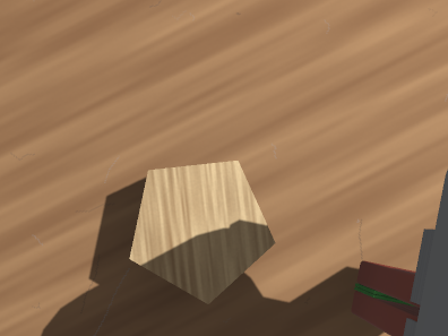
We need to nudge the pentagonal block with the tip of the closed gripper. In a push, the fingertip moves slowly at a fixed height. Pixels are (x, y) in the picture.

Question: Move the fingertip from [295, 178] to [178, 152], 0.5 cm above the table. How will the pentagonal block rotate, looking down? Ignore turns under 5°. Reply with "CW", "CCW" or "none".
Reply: CCW

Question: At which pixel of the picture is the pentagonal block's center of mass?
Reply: [199, 226]

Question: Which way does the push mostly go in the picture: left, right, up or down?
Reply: left
